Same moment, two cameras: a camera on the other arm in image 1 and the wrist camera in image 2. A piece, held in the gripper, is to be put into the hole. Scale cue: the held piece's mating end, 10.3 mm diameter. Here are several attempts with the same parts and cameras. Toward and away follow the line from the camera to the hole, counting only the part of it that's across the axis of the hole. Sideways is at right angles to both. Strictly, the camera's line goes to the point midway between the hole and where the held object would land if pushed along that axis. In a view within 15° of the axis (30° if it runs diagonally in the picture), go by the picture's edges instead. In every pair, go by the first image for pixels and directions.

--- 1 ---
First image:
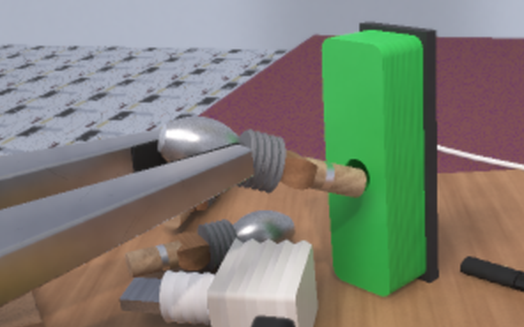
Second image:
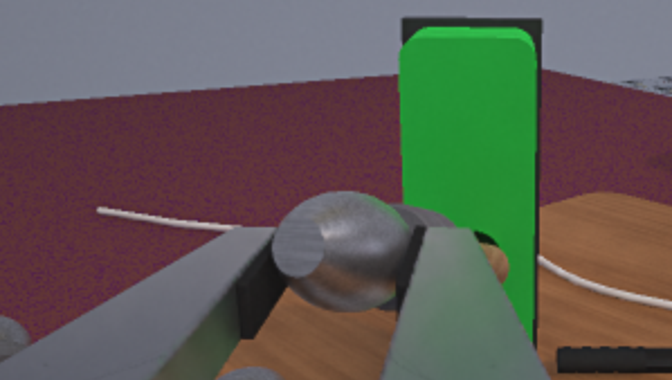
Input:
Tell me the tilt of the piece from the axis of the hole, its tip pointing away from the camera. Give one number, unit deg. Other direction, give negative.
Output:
-9
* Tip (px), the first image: [358, 183]
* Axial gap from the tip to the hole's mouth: 3 mm

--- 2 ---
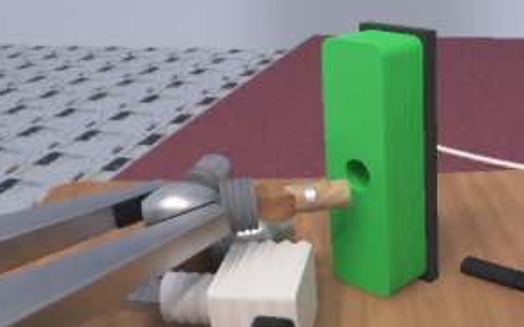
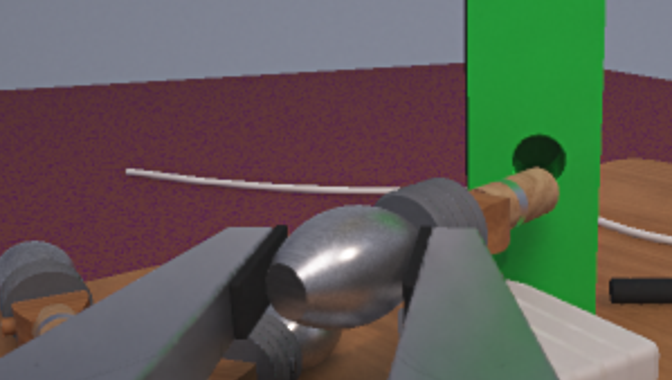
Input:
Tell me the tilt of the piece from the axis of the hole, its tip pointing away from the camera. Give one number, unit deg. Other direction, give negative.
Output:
-30
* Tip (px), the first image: [347, 193]
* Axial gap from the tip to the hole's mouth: 5 mm

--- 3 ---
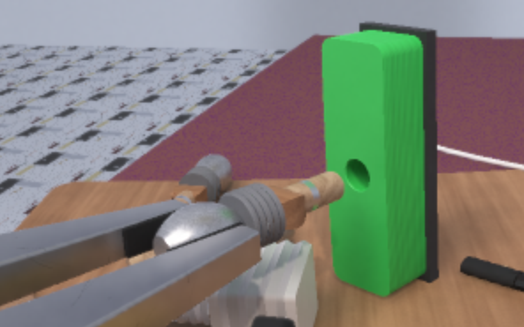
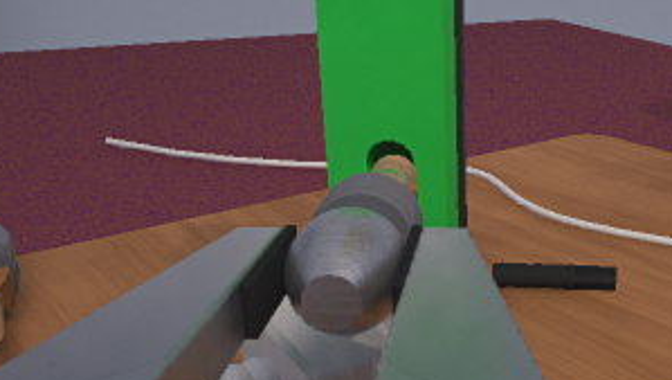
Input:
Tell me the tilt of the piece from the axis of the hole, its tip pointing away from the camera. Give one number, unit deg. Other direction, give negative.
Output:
4
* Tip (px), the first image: [333, 185]
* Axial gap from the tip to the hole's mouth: 16 mm

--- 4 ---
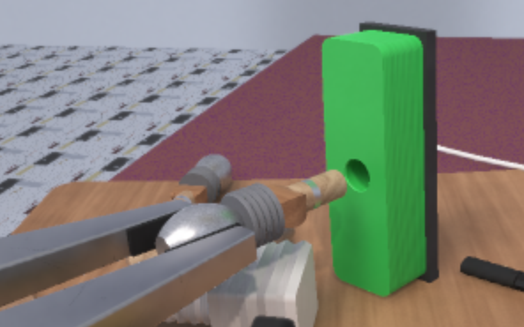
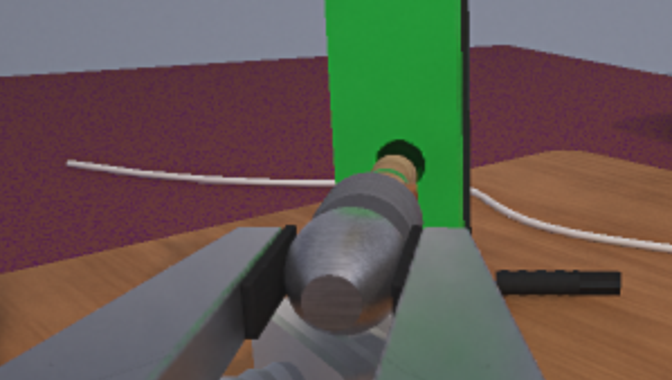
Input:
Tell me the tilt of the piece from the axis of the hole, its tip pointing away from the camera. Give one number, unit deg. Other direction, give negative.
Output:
0
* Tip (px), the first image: [337, 183]
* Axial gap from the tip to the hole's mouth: 10 mm

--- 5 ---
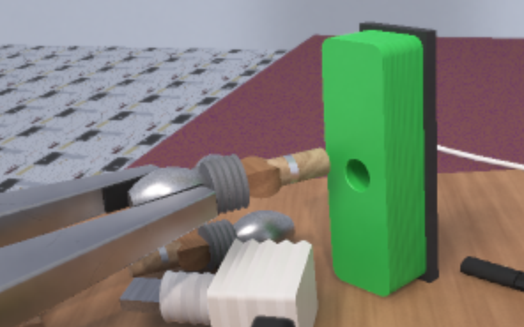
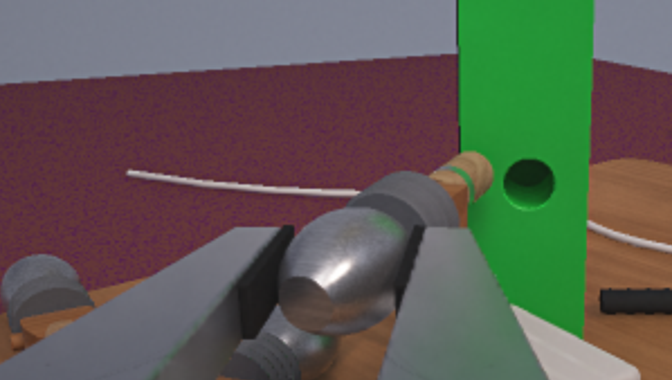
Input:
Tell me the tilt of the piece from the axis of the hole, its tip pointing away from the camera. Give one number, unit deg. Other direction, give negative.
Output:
-16
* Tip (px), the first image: [324, 161]
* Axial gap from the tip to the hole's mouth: 4 mm

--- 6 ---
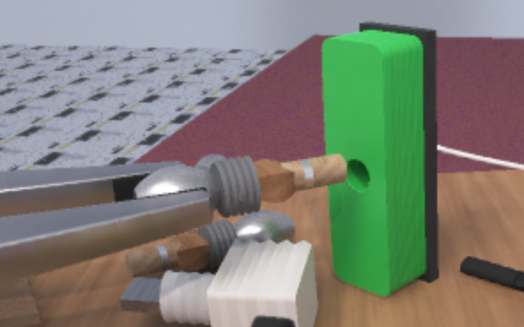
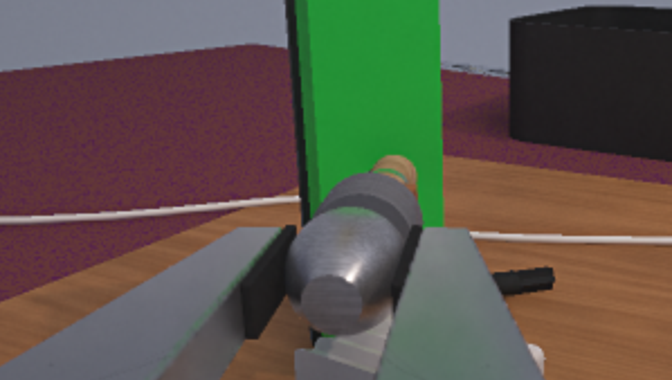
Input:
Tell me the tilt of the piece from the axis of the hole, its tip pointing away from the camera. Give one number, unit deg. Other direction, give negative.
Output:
-18
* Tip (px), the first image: [341, 167]
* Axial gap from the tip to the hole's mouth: 8 mm
